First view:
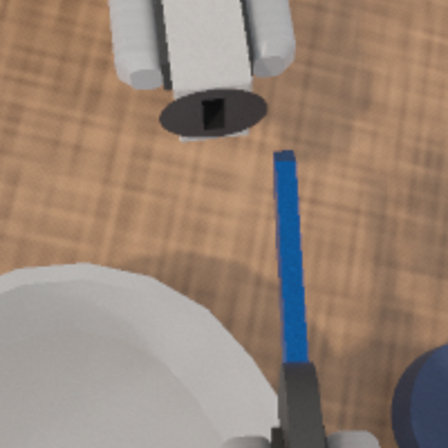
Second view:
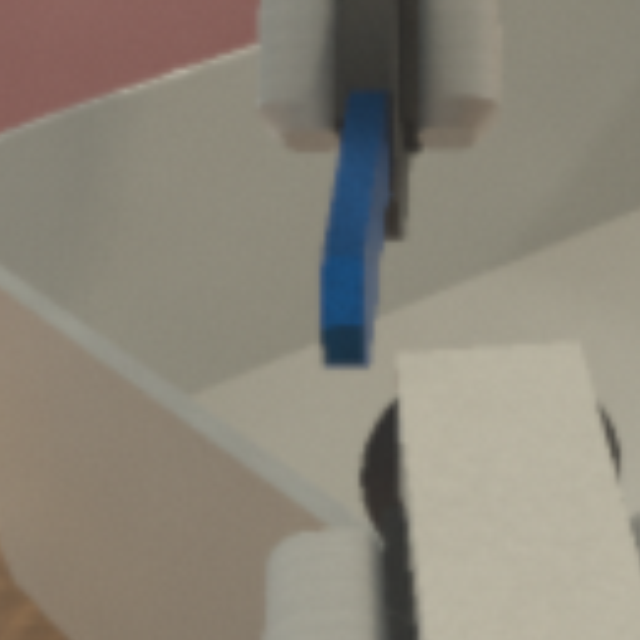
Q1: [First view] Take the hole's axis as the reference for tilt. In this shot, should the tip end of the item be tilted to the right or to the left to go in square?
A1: It should be tilted to the left.
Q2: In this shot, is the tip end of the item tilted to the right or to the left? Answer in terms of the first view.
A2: It's tilted to the right.
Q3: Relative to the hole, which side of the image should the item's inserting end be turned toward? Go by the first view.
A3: Left
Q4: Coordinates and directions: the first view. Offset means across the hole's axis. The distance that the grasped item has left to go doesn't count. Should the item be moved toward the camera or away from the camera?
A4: away from the camera
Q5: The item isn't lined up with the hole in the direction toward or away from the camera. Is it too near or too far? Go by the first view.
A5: Too near
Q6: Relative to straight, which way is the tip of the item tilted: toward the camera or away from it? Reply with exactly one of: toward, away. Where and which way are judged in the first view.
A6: away
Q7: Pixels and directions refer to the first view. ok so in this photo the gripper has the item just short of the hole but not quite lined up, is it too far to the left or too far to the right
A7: too far to the right
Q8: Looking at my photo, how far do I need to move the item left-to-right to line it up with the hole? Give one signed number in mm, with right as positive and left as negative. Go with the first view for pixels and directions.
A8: -8 mm
